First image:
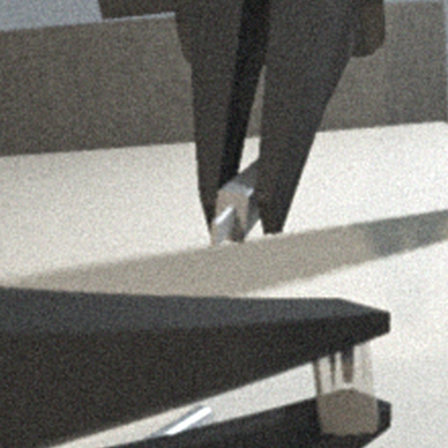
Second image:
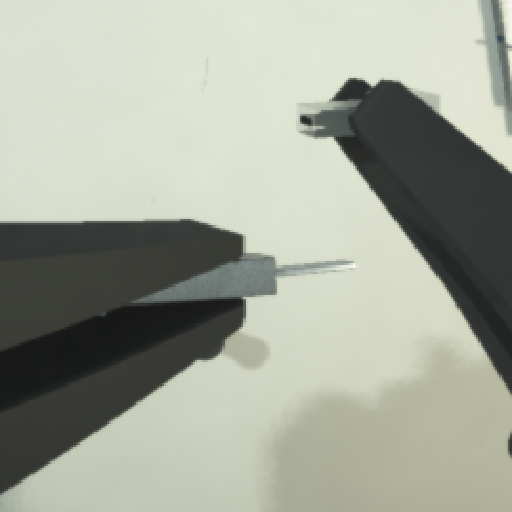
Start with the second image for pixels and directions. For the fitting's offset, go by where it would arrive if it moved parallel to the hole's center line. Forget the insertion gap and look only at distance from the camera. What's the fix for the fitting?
Move it away from the camera.

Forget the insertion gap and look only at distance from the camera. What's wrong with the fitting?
Too close to the camera.

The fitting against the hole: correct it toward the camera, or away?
away

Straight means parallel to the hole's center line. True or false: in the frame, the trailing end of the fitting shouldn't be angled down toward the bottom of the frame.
False

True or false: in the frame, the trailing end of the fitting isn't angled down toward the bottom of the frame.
True

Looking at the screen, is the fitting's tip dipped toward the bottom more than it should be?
Yes

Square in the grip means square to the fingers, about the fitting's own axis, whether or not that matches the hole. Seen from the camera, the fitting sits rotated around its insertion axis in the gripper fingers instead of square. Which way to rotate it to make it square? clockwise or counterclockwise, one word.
clockwise

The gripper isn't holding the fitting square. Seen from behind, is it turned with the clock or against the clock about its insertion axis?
It's turned against the clock.

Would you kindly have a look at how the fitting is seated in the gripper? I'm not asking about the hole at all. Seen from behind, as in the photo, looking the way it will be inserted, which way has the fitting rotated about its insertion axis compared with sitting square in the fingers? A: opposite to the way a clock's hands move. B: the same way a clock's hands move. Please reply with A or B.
A

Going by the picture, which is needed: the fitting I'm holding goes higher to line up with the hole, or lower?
higher

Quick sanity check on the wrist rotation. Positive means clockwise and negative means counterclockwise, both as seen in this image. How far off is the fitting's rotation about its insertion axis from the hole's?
-14°

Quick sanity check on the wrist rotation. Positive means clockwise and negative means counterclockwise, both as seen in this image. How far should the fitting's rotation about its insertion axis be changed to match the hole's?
14°

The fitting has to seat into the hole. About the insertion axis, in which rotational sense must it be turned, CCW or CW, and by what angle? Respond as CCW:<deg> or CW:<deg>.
CW:14
